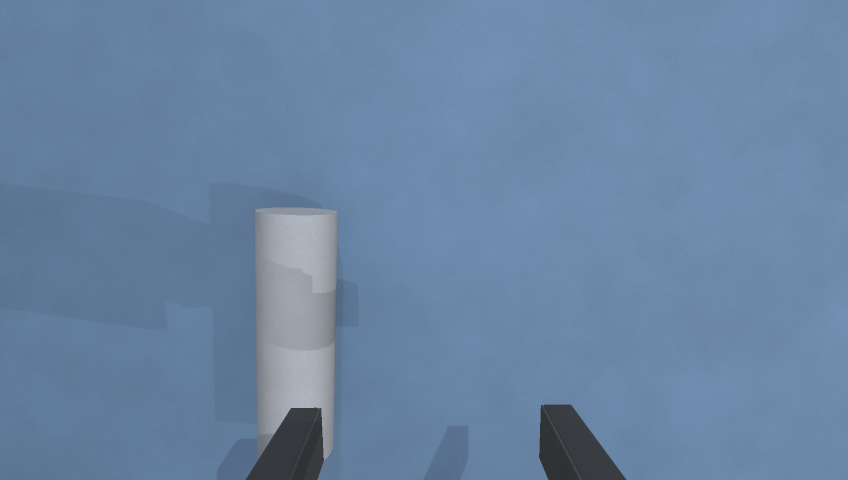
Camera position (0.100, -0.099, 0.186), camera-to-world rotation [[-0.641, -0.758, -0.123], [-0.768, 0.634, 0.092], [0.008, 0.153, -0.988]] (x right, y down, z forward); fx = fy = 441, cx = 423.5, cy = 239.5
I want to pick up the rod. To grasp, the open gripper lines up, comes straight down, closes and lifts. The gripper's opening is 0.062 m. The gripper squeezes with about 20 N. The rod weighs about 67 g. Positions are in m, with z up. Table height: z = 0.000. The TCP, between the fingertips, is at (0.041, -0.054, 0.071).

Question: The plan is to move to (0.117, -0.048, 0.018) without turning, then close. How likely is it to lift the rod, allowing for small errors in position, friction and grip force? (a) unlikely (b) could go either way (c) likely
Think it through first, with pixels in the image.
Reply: Open fingertips: (207, 223) and (368, 221)
Their height above the table: 0.018 m
Way in: clear.
The fingers overlap it by 0.013 m from their tips.
Width at the pads: 0.030 m
Once gripped, the pads press on it about 10° from head-on.
Weight: about 67 g
Center of mass: (296, 334), 0.046 m horizontally from the middle of where it's gripped
The pads can hold that.
Answer: c

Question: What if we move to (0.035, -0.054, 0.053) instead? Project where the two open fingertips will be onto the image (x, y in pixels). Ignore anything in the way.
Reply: (347, 416) and (537, 414)

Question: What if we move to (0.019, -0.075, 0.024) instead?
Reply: (426, 374) and (584, 372)
